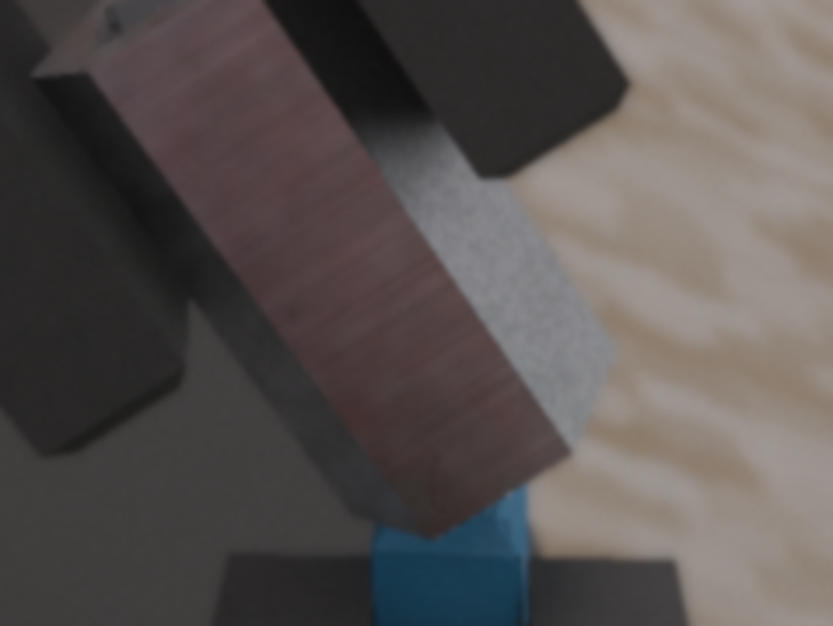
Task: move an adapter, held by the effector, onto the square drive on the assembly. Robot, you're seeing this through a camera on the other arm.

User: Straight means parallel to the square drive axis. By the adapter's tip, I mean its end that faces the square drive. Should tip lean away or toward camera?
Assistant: away

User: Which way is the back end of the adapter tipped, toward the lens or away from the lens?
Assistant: Away from the lens

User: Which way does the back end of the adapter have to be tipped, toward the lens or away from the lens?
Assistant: Toward the lens

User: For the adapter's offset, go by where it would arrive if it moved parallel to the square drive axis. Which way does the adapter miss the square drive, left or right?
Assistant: right

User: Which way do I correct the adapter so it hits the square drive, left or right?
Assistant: left

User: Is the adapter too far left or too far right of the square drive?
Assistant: right

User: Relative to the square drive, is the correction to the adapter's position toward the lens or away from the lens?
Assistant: Away from the lens

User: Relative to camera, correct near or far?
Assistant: Far

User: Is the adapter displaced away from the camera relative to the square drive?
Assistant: No

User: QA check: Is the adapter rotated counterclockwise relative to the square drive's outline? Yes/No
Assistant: Yes

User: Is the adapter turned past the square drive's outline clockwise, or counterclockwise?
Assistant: counterclockwise

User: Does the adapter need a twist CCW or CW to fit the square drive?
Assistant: It needs a 13° twist CW.

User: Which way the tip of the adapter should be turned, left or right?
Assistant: It should be turned to the left.
